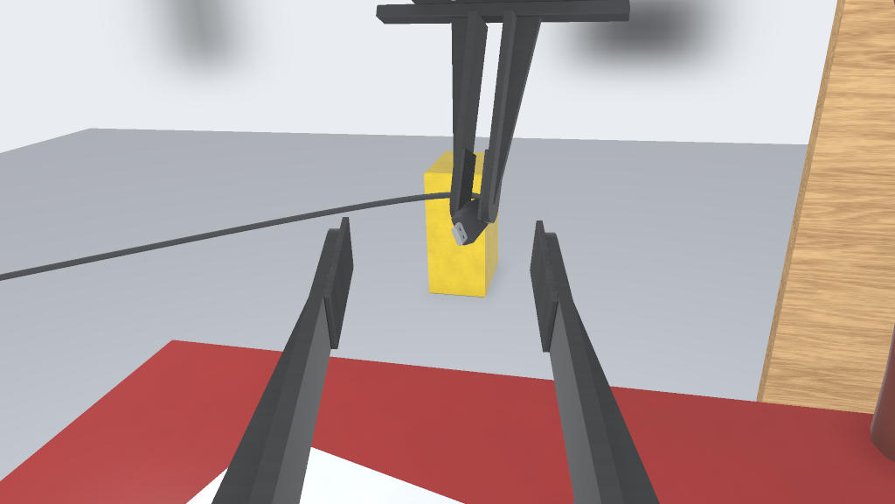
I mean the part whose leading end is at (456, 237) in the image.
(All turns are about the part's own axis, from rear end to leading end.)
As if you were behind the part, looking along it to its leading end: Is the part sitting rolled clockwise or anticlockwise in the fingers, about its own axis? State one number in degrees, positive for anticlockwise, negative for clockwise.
-22.6

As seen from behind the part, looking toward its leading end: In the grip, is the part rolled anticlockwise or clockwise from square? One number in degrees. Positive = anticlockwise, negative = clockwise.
-22.6

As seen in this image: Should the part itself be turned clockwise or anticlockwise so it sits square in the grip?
Clockwise

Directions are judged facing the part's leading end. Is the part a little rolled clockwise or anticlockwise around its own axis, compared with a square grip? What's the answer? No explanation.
Anticlockwise
